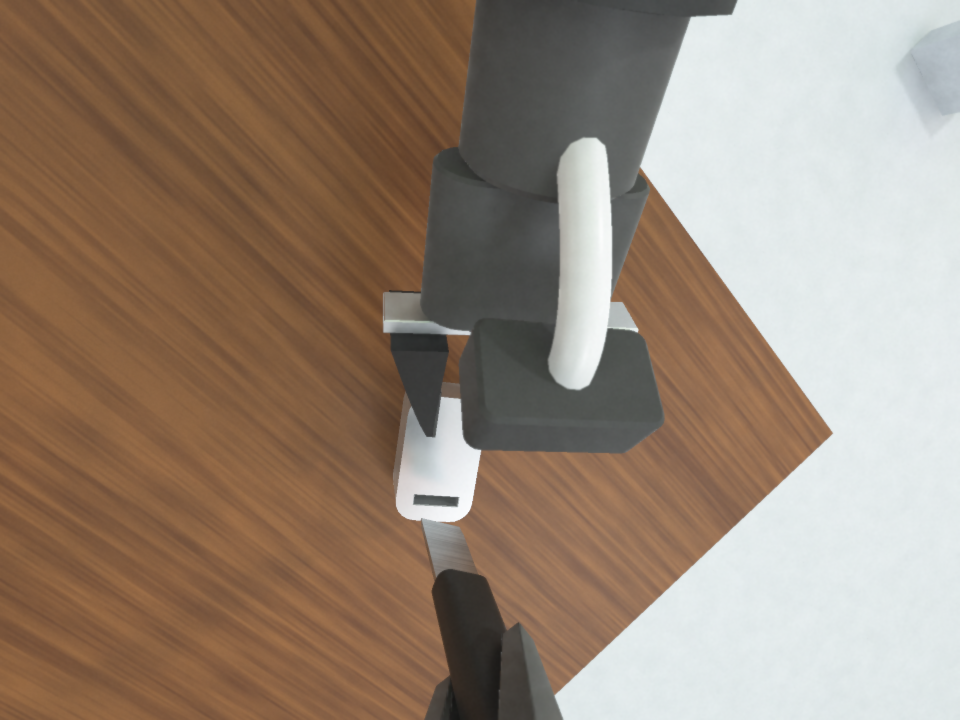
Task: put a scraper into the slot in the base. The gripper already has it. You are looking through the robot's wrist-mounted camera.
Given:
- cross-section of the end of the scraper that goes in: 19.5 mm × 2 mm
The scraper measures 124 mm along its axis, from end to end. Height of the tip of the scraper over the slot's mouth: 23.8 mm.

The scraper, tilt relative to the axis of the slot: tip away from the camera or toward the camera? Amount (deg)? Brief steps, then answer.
If it were straight, the scraper would be seen about 30° from end-on
It's seen about 31° from end-on
Its tail end leans 31 - 30 = 1° away from the camera, so its tip points toward the camera
So: toward, 1 deg
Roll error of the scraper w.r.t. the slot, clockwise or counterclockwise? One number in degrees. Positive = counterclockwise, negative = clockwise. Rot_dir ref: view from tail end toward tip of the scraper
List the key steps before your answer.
Across its tip, its midline runs from (420, 518) to (459, 527)
Matched to the slot, that would run from (419, 522) to (460, 524)
So it's rolled about 12° clockwise
So: -12
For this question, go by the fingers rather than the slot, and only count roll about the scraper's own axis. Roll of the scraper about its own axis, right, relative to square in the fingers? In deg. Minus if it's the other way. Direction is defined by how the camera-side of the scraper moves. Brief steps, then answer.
Across its tip, its midline runs from (420, 518) to (459, 527)
Square in the fingers, that would run from (427, 509) to (452, 536)
So it's rolled about 32° left
So: -32
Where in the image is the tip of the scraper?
(440, 523)
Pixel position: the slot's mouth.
(436, 500)
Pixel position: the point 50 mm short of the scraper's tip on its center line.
(461, 591)
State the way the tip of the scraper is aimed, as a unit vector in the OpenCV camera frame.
[-0.22, -0.23, 0.95]
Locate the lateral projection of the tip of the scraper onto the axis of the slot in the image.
(442, 525)
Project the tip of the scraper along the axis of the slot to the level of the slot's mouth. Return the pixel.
(434, 499)
